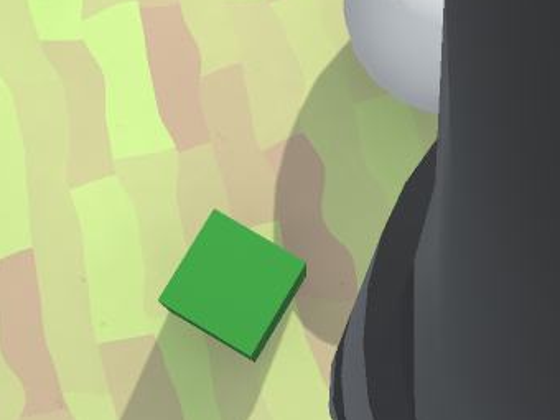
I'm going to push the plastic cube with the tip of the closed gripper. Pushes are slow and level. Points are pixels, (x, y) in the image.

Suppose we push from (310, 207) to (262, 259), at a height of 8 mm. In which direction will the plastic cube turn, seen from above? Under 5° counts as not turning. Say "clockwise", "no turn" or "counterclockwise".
no turn
